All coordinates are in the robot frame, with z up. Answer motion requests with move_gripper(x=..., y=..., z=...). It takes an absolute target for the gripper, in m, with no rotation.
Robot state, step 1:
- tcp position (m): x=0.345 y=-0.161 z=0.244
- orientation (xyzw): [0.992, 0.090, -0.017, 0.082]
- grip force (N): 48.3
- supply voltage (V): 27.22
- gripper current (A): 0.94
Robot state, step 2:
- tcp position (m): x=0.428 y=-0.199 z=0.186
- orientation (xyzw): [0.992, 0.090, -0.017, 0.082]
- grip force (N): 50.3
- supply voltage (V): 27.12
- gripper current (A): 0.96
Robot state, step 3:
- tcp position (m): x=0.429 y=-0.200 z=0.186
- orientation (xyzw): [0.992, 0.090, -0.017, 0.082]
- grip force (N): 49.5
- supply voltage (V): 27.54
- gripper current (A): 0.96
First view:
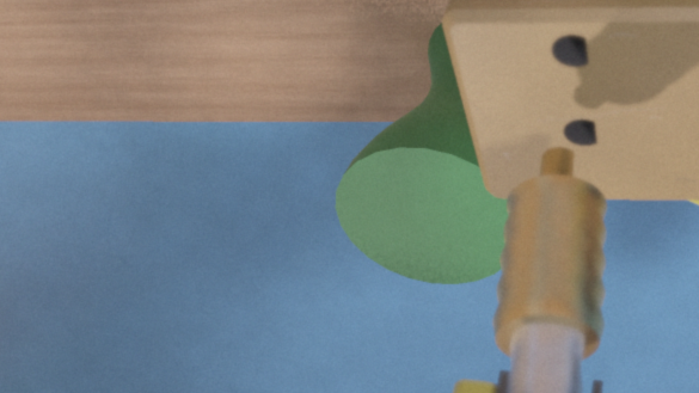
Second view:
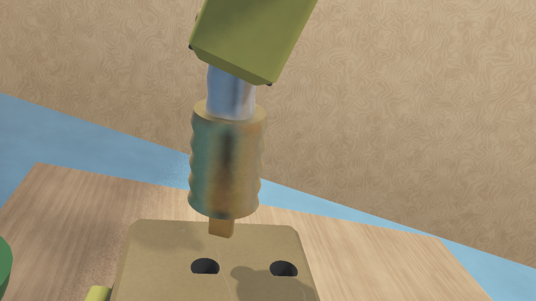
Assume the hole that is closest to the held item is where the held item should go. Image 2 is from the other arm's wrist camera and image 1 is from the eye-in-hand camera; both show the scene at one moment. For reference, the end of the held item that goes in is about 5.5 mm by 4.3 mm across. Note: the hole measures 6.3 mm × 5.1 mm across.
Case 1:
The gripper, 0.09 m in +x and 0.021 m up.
move_gripper(x=0.519, y=-0.200, z=0.207)
